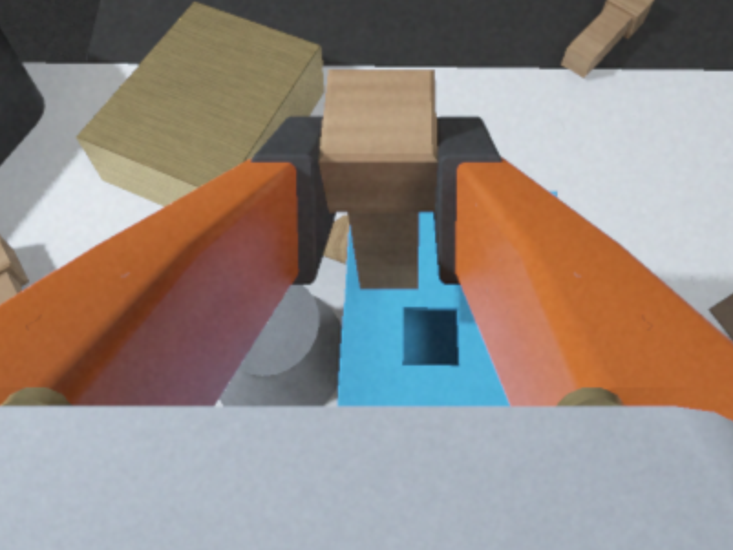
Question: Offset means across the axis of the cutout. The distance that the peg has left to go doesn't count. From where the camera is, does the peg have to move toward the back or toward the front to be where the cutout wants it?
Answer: front

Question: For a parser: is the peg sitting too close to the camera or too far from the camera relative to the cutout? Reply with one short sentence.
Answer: It is too far from the camera.

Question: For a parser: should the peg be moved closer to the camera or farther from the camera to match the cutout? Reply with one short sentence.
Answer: It should be moved closer to the camera.

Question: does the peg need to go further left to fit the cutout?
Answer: no

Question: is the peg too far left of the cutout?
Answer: yes

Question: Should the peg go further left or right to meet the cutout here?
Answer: right

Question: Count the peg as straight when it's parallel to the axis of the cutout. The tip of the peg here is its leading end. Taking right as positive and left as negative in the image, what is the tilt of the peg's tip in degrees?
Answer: 3°

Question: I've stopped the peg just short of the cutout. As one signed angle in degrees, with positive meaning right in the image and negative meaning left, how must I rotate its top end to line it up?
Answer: 3°
